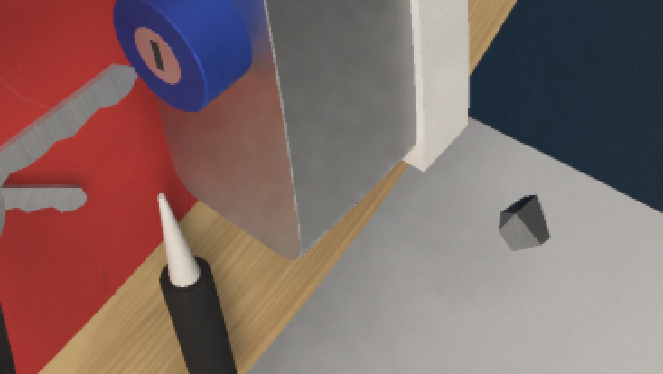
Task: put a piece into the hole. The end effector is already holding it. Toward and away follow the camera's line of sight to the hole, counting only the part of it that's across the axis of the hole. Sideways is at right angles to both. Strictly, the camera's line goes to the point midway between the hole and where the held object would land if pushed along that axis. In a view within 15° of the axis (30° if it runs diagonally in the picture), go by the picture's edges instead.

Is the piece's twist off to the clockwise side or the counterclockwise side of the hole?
counterclockwise

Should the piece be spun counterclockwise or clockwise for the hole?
Clockwise
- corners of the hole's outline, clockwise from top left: (149, 38), (157, 43), (165, 72), (157, 68)
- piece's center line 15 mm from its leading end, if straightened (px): (72, 115)
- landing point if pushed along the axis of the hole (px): (156, 53)

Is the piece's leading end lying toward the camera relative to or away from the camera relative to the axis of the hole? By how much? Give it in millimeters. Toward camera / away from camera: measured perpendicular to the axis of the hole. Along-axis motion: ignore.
0.4 mm toward
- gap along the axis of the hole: 6.2 mm
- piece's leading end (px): (133, 70)
